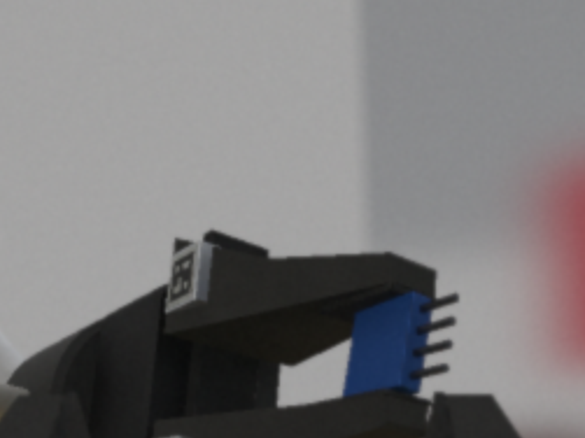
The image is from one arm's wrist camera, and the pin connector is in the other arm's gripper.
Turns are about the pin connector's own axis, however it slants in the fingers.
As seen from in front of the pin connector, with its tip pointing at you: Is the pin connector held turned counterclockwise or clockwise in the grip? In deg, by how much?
Clockwise, 6 deg
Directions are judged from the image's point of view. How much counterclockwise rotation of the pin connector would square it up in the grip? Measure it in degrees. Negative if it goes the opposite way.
6
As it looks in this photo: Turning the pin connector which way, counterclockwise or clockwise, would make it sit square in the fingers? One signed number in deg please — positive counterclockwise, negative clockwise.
6
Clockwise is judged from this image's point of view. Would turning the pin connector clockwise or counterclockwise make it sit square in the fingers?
Counterclockwise
